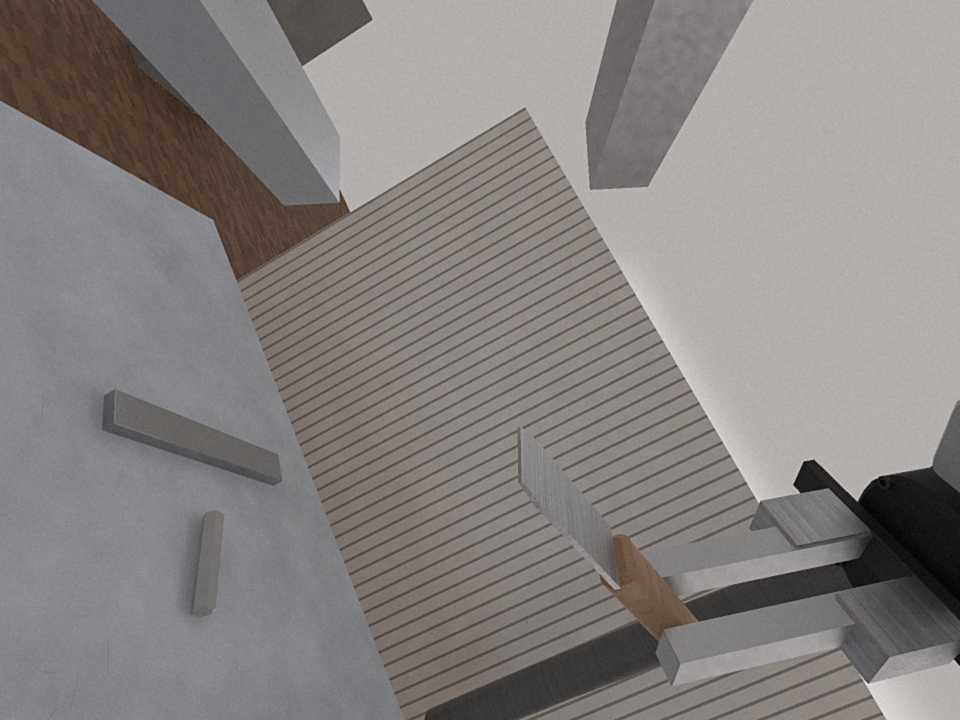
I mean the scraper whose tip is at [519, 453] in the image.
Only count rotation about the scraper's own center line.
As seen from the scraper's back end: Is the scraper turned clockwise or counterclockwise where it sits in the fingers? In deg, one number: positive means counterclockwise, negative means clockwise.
+15
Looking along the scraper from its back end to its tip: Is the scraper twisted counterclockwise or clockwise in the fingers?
Counterclockwise
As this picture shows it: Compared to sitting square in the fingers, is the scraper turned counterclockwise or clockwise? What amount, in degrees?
Clockwise, 15°
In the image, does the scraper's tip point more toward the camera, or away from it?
Toward
